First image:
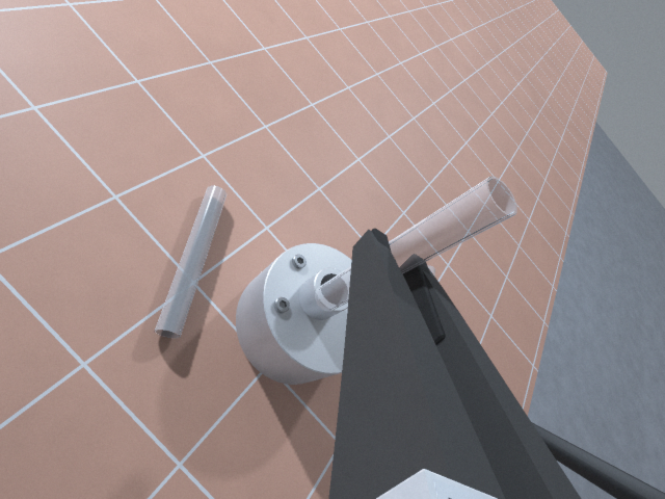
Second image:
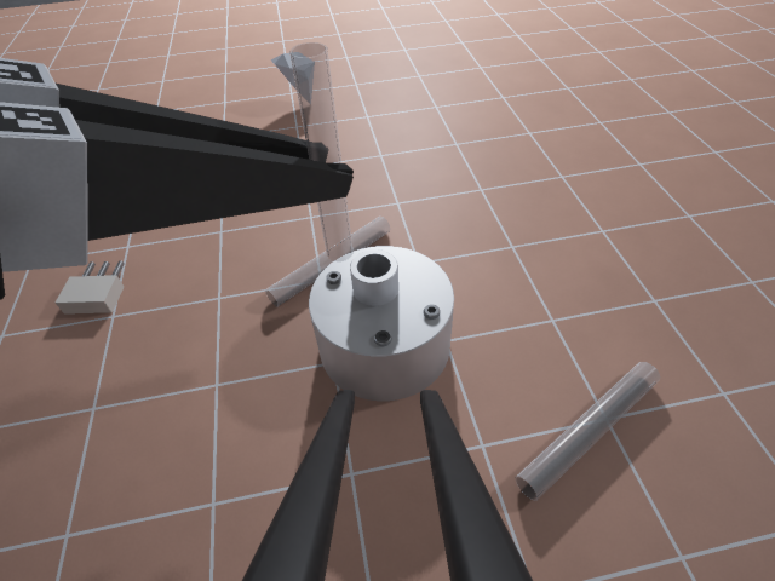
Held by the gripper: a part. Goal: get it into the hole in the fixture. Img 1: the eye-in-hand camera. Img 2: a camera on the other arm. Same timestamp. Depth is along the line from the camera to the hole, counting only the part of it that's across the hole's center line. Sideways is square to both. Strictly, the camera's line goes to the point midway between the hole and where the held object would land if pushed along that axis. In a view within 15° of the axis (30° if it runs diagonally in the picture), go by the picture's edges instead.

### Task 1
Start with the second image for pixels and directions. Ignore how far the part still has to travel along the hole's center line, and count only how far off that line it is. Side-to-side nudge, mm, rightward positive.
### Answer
13 mm

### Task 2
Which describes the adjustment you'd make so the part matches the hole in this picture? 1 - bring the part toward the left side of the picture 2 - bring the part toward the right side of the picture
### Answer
2

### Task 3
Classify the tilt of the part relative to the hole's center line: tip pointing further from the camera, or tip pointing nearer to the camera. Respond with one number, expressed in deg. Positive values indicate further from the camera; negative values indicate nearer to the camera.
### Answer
0
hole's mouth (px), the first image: [334, 288]
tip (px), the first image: [326, 298]
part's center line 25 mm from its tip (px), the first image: [365, 275]
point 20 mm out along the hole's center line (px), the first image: [362, 272]
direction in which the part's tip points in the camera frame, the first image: [-0.53, 0.40, 0.75]
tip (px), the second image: [339, 252]
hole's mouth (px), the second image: [373, 265]
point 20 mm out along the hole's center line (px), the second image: [370, 228]
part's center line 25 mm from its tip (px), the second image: [332, 201]
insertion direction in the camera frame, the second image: [0.04, 0.67, 0.74]
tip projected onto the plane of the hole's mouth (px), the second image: [342, 268]
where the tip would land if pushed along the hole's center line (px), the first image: [315, 304]
